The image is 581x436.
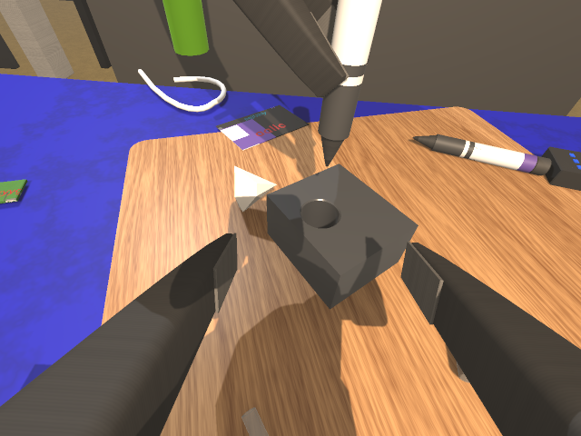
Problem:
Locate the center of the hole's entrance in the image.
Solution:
(320, 213)
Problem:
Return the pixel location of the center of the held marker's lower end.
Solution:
(326, 165)
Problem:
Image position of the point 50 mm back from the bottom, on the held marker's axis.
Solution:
(345, 72)
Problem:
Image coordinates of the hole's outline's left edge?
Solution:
(301, 209)
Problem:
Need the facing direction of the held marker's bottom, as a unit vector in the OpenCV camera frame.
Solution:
[-0.08, 0.70, 0.71]
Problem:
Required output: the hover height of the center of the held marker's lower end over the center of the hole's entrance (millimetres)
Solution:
26.1 mm
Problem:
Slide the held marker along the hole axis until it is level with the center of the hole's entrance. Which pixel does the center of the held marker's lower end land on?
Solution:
(321, 199)
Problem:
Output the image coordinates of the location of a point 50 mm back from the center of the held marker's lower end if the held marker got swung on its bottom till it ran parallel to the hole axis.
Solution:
(341, 73)
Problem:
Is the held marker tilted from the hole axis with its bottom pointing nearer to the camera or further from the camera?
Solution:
nearer
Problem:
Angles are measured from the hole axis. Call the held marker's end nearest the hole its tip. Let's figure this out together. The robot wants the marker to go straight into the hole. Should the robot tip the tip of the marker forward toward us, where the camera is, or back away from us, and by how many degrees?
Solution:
Back away from us, 2 degrees.
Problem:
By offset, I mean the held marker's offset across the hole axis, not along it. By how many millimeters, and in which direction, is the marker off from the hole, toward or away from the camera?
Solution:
12.2 mm away from the camera
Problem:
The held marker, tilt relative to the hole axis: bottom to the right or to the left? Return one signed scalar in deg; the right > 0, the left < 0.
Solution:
-2
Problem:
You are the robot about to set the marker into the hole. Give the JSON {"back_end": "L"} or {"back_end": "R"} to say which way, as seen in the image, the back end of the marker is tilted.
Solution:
{"back_end": "R"}
